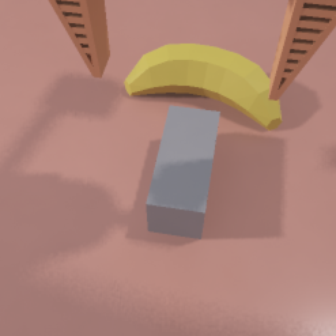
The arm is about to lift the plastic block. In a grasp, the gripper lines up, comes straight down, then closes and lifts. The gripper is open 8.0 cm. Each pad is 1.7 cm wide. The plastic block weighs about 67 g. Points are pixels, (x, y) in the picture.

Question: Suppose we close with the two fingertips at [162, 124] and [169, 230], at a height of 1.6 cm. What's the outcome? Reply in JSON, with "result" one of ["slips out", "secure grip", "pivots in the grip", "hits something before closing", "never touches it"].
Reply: {"result": "hits something before closing"}
